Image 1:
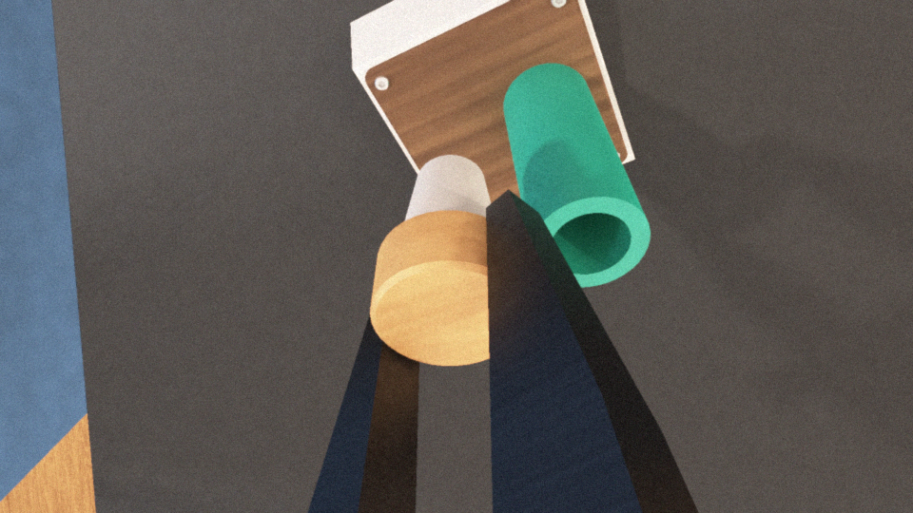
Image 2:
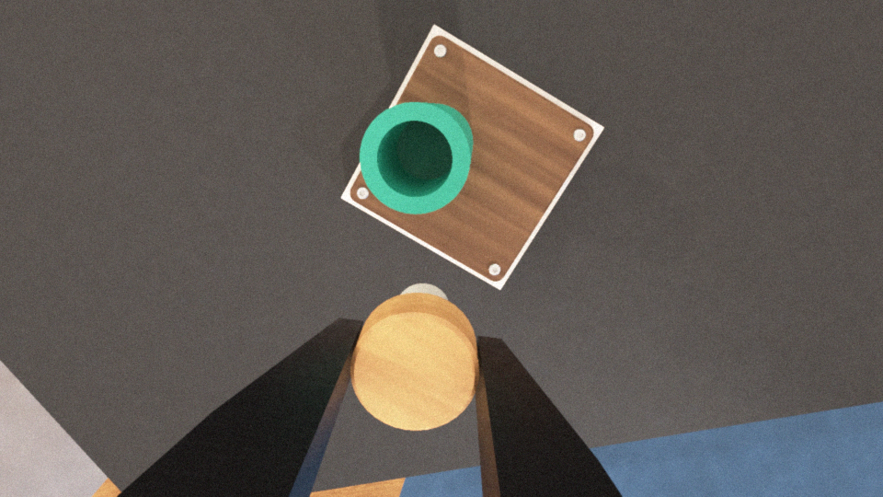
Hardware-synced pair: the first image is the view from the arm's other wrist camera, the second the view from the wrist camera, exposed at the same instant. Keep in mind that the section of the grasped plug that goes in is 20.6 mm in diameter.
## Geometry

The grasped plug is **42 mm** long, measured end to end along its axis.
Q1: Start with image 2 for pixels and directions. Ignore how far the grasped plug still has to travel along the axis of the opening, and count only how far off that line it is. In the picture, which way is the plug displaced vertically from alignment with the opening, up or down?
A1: Down
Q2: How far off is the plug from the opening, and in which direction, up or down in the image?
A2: 43.1 mm down
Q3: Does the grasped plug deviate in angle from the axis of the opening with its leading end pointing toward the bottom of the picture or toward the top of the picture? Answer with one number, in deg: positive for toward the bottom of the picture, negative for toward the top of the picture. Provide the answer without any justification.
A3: -1
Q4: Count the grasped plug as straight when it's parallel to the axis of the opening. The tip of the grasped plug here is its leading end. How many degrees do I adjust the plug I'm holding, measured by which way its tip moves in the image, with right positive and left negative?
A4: 3°
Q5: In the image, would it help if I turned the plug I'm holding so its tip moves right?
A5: Yes
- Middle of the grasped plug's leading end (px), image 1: [450, 183]
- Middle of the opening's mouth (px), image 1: [590, 245]
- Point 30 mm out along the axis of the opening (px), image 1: [617, 330]
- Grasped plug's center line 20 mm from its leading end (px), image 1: [450, 240]
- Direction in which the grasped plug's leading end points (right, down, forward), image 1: [0.00, -0.69, 0.73]
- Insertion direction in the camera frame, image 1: [-0.04, -0.66, 0.75]
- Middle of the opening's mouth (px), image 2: [414, 159]
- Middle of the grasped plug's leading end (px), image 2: [423, 309]
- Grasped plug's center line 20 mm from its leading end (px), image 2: [419, 336]
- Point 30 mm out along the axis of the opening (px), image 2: [400, 170]
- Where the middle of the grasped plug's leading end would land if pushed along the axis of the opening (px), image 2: [424, 305]
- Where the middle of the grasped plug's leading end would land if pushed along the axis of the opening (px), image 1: [450, 175]
